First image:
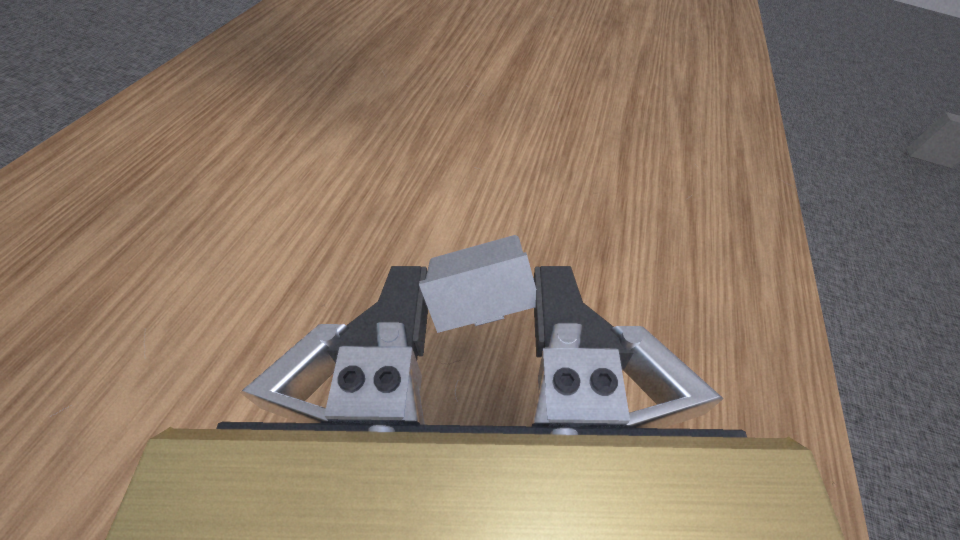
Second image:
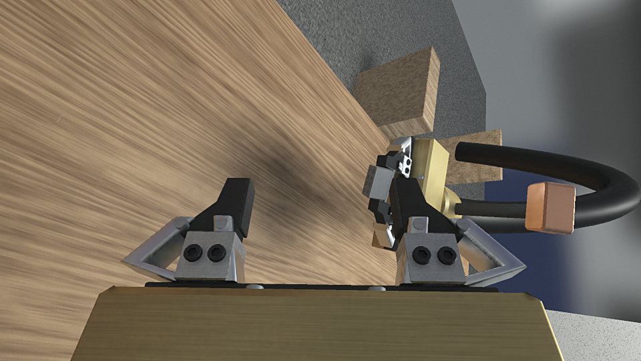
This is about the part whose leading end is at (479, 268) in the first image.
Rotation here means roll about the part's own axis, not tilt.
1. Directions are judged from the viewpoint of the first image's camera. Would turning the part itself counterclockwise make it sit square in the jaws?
No
